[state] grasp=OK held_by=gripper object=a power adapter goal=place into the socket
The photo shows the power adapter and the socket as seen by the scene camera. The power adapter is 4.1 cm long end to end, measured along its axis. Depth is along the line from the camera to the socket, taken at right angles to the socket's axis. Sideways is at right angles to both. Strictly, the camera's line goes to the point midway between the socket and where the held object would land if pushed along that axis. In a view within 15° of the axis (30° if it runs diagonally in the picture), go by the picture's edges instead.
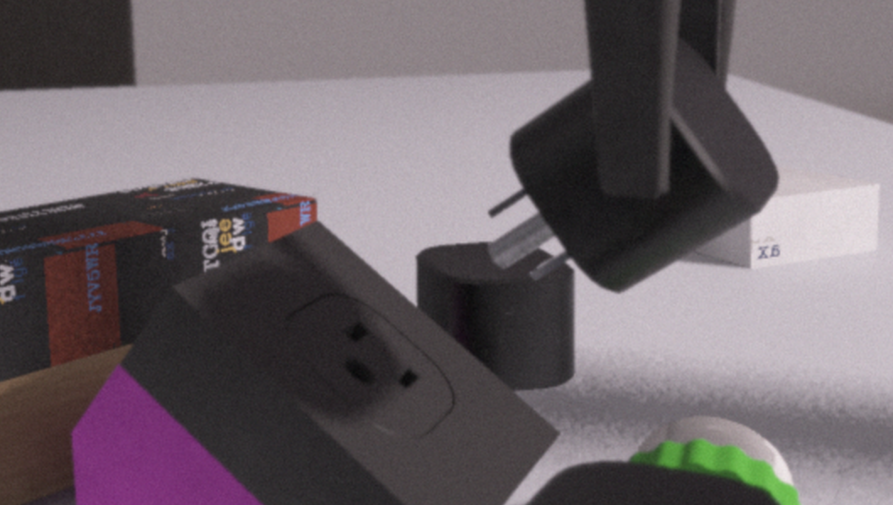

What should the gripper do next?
Swing the power adapter's rear end 17° left and 3° away from the camera, pivoting on its tip. Move the power adapter 6 mm left and 6 mm away from the camera. Then guide it straight in.
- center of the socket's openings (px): (372, 362)
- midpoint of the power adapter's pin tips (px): (505, 249)
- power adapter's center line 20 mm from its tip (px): (603, 187)
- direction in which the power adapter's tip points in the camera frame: [-0.68, 0.53, 0.51]
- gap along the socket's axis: 36 mm
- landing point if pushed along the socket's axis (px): (387, 394)
